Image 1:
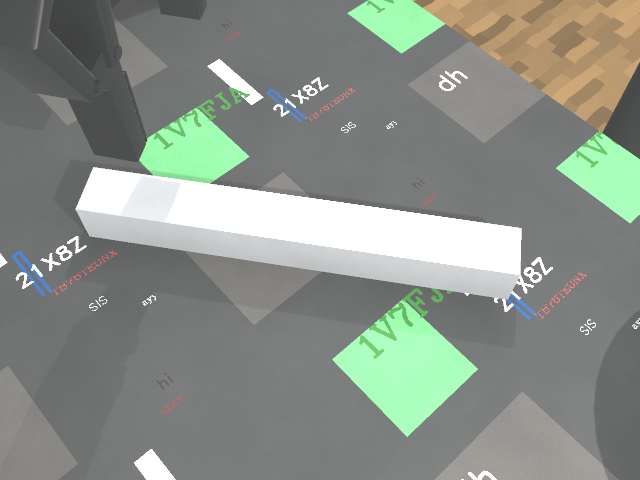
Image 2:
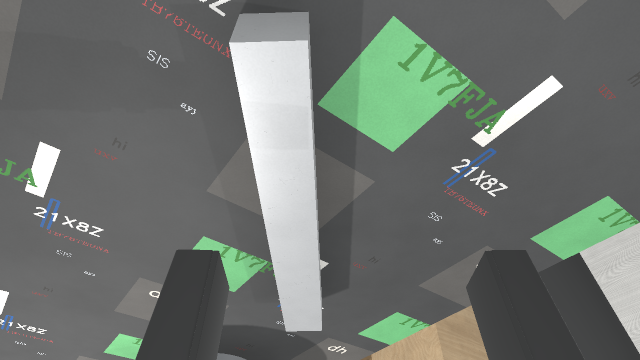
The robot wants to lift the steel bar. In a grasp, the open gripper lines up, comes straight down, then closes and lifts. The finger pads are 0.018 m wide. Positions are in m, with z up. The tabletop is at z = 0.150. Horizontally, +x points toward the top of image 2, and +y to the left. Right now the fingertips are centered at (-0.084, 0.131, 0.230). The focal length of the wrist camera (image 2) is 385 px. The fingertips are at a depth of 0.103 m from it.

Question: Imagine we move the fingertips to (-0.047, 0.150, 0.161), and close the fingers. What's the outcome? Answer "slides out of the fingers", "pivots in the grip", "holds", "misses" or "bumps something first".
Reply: pivots in the grip

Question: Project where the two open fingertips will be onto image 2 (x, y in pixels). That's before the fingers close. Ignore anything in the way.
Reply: (180, 24) and (384, 26)

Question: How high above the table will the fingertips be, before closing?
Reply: 0.011 m
